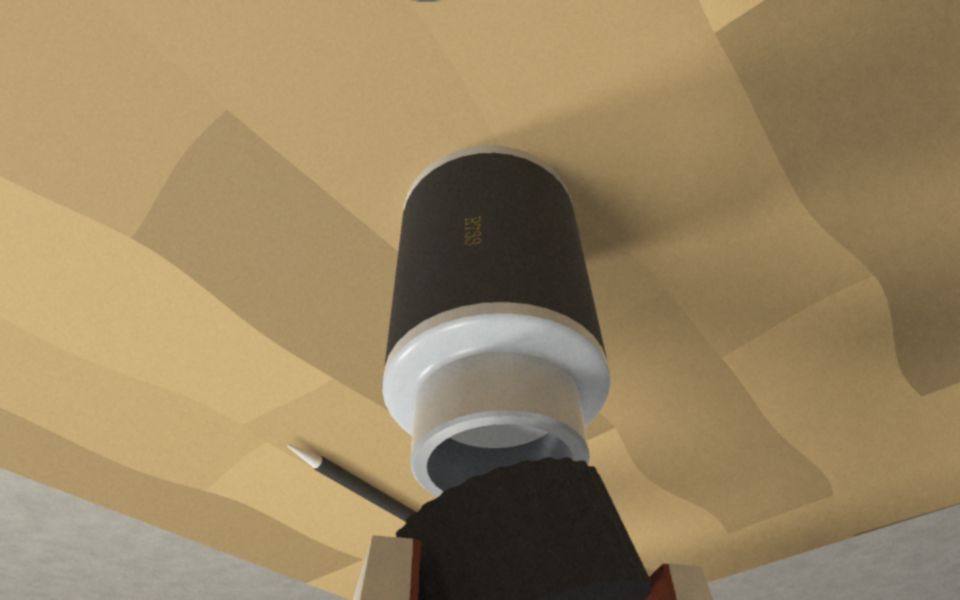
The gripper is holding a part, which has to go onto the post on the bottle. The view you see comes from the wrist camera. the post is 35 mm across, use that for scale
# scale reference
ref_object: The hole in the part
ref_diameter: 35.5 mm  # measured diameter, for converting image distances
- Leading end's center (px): (499, 518)
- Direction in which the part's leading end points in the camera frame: [-0.31, -0.70, 0.65]
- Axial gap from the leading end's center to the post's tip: 9.3 mm
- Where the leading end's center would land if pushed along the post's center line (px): (497, 474)
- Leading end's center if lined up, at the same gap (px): (502, 512)

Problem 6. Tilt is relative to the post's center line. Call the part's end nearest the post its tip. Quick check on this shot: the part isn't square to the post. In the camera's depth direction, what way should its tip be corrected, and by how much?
Away from the camera, 4.6°

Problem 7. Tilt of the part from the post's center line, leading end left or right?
Left

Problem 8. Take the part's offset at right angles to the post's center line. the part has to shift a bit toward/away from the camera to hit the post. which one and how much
toward, 2.4 mm

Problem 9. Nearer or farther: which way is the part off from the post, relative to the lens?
Farther
